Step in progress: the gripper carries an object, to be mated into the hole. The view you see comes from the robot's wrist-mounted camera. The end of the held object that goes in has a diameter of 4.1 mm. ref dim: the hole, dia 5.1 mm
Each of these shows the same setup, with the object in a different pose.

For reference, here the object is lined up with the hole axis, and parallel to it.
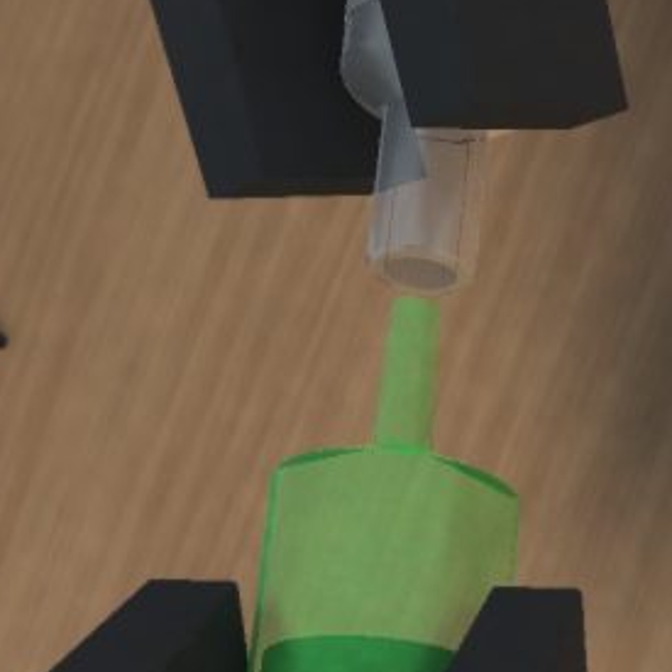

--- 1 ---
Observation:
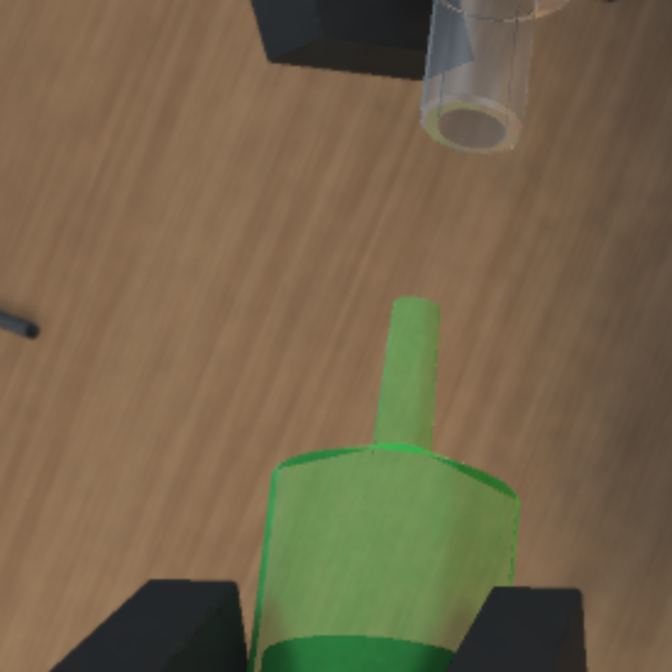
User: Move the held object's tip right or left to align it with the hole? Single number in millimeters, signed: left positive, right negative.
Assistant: -2.4
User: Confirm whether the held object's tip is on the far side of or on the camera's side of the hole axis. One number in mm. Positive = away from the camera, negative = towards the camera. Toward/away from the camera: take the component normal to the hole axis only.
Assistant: -0.2
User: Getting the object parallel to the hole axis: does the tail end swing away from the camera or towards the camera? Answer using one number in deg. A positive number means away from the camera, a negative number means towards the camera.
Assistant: -4
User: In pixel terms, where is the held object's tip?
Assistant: (417, 306)
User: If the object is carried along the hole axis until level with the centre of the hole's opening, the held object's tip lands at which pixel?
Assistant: (438, 121)

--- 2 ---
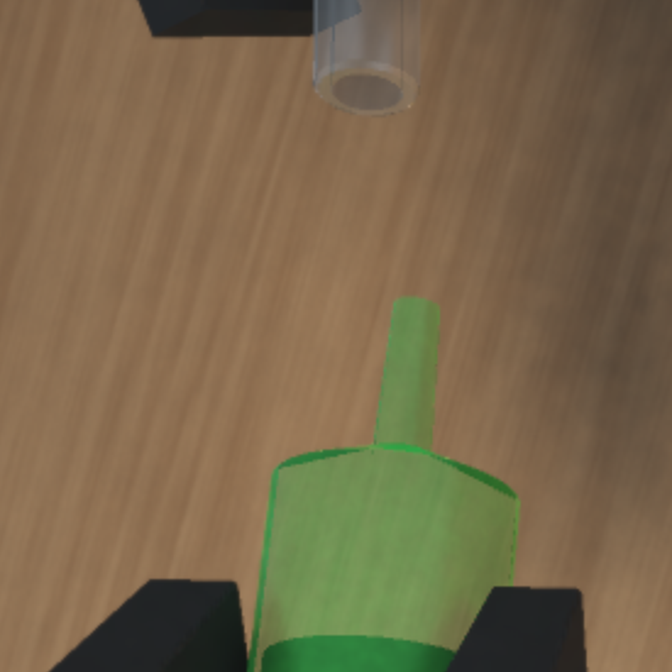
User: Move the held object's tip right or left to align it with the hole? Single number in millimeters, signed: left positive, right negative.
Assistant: 3.7
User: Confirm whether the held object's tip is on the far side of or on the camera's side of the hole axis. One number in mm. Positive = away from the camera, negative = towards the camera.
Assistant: -1.1
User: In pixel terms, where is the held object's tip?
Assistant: (417, 306)
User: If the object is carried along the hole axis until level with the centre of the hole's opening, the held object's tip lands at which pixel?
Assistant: (417, 88)

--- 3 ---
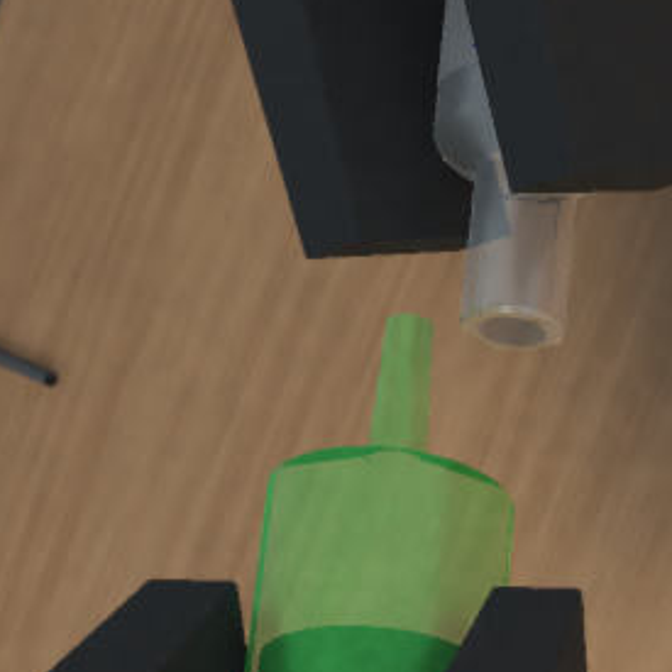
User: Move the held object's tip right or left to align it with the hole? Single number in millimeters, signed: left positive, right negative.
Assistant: -7.4
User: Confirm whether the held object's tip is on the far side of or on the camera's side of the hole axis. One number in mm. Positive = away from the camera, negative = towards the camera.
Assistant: 0.0
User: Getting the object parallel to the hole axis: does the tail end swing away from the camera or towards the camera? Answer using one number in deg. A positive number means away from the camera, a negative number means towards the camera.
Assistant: 5
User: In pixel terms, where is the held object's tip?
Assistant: (410, 324)
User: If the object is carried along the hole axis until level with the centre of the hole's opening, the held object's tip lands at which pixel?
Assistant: (410, 317)
